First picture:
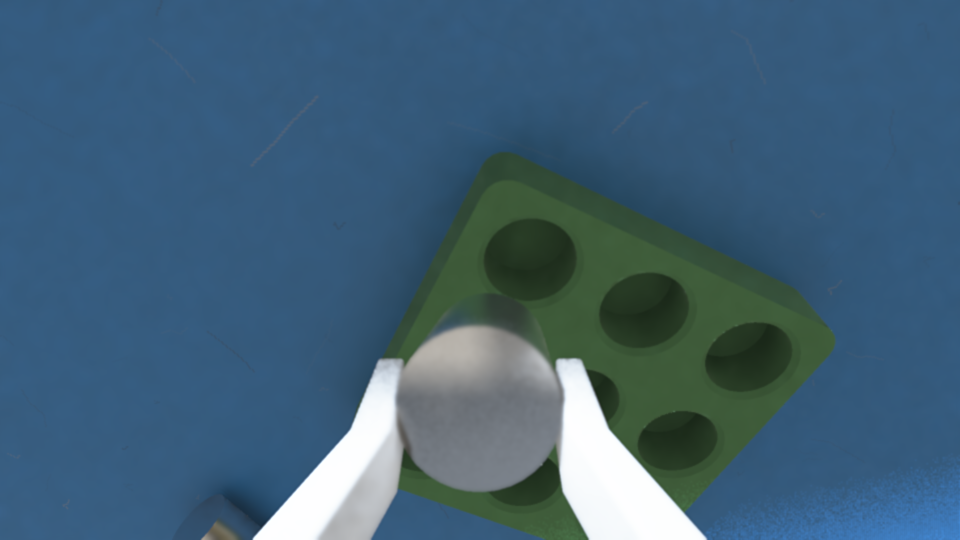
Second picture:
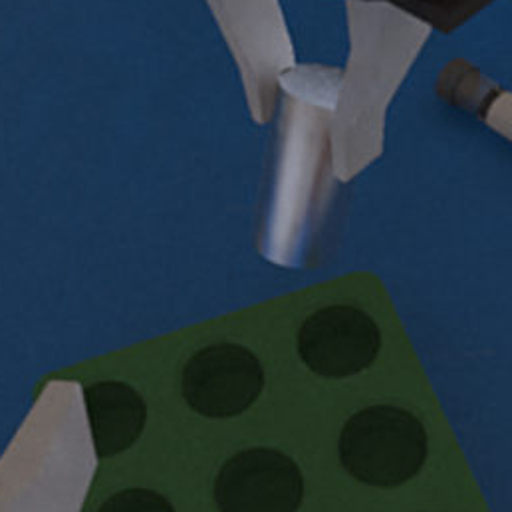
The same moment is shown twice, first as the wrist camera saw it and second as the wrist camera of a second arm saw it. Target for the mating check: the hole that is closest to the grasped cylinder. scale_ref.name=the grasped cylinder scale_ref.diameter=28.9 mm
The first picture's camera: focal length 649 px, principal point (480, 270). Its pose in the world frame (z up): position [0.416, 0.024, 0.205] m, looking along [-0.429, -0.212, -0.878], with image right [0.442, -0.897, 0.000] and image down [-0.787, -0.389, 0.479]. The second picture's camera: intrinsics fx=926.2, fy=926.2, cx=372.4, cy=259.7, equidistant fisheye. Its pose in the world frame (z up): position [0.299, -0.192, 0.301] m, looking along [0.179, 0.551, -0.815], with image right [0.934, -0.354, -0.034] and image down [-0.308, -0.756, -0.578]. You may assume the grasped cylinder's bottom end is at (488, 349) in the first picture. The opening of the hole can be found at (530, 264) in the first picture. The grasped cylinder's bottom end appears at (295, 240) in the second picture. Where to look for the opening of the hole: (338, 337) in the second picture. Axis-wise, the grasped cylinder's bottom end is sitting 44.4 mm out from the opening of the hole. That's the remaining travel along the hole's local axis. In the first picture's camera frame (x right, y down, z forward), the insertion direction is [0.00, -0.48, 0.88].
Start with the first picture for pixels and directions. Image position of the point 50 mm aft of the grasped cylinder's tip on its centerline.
(478, 404)
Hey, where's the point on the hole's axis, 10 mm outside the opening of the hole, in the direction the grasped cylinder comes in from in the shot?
(532, 279)
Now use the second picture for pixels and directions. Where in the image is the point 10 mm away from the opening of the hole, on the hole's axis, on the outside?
(336, 322)
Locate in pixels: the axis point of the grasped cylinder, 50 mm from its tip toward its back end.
(326, 97)
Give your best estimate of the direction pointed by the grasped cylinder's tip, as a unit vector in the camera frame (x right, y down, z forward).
[-0.22, 0.80, 0.55]
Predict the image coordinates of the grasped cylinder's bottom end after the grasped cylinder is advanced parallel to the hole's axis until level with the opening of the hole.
(308, 316)
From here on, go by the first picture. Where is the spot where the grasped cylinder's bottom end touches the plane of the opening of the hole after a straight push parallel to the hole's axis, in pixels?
(486, 266)
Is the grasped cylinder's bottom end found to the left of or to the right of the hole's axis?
left
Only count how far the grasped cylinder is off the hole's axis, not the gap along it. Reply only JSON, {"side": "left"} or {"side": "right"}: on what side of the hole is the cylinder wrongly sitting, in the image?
{"side": "left"}
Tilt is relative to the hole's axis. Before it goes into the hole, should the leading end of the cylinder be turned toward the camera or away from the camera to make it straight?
toward
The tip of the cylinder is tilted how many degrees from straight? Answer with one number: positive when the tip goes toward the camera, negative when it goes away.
-25°
